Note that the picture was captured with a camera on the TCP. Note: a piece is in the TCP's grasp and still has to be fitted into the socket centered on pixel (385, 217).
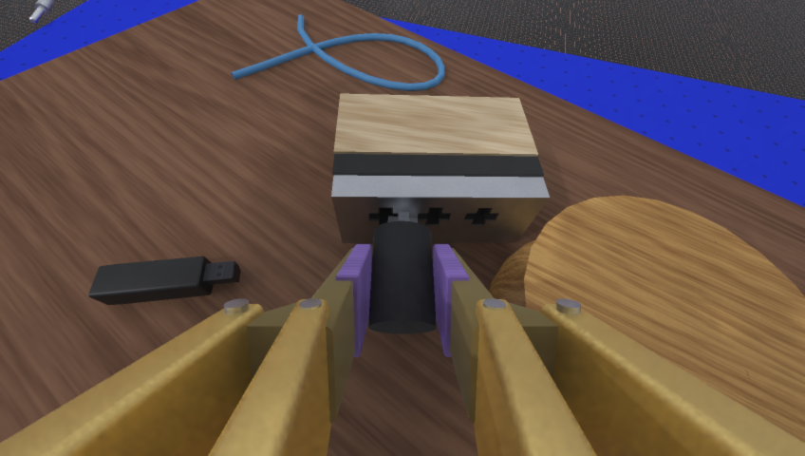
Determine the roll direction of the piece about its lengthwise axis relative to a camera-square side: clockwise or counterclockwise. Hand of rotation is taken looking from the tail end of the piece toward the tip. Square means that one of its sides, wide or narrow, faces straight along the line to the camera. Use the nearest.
clockwise
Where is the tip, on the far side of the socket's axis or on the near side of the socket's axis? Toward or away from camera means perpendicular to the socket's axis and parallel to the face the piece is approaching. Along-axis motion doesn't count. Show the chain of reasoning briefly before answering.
Tip at (402, 219), socket at (385, 217)
Gap along the axis ≈ 0.3 mm
Pushed straight in, it lands at (402, 218)
Its miss has a component of 2.1 px to the far side
Scale that way ≈ 1.27 px/mm
Offset = 2.1 / 1.27 = 1.7 mm
Answer: far side
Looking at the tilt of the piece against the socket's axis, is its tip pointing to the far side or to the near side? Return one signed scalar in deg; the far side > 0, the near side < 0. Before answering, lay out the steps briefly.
Tip at (402, 219)
30 mm back along its center line: (402, 285)
If it were straight, that would be at (404, 285)
The difference has a component of 0.0 px to the near side
At about 0.94 px/mm, that's 0.0 / 0.94 = 0.0 mm
Its tail end leans asin(0.0 / 30) = 0° that way
Answer: 0
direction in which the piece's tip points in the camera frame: [0.00, -0.86, 0.52]
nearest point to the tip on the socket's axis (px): (385, 217)
